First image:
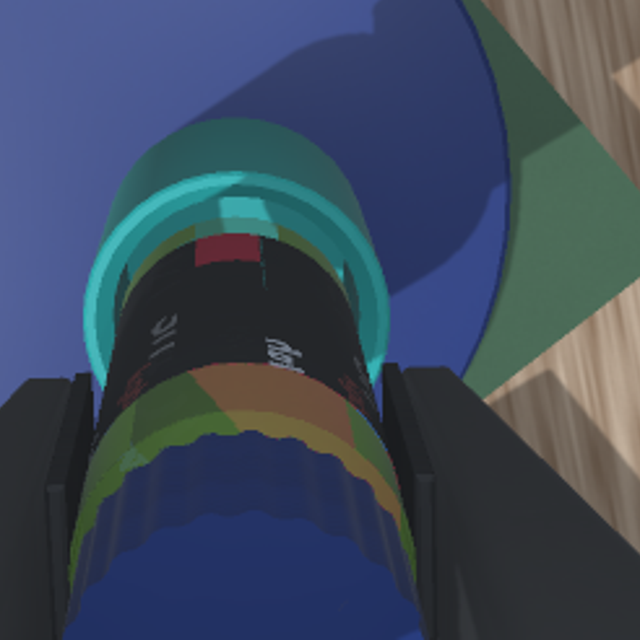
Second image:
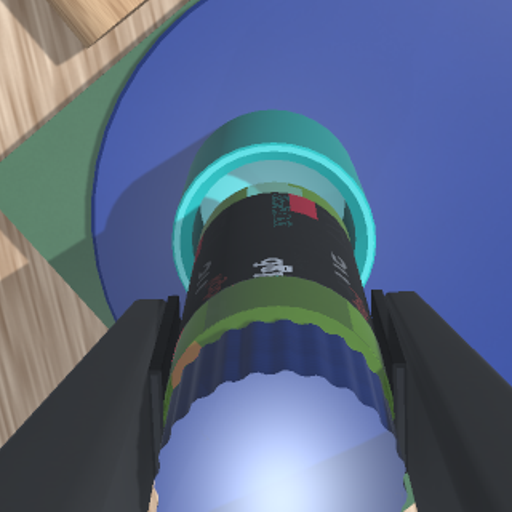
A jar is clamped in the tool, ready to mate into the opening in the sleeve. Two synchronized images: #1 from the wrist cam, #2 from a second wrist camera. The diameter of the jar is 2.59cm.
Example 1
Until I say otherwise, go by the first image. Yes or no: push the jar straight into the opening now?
Yes. It's lined up and straight, so push it straight in.

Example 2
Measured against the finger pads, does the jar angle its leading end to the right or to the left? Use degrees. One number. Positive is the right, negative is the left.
0

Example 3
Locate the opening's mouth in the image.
(236, 322)

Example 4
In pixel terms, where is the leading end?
(236, 323)

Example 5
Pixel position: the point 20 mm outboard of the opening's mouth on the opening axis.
(237, 391)

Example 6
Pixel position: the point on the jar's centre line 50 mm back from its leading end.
(241, 548)

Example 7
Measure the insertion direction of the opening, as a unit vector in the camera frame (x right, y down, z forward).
[0.01, -0.13, 0.99]

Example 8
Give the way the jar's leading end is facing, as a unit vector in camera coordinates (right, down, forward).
[0.01, -0.13, 0.99]

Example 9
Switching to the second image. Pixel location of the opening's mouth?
(273, 243)

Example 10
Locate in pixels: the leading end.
(274, 253)

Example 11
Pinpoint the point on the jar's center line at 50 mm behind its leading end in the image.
(278, 399)

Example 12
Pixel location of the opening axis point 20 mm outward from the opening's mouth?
(275, 287)

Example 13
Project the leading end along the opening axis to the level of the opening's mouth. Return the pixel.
(274, 247)

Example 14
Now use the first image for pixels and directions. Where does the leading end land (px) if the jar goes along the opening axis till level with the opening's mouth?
(235, 315)
